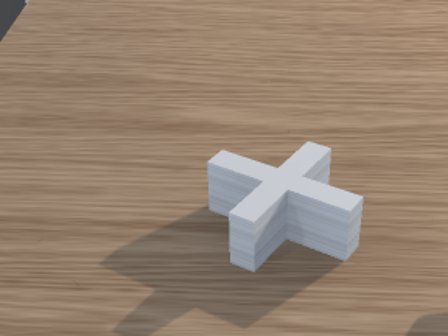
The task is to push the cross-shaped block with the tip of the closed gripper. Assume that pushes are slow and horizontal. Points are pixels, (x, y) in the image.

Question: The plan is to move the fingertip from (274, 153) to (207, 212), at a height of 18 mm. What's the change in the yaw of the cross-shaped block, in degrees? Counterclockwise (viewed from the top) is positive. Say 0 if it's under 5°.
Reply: 48
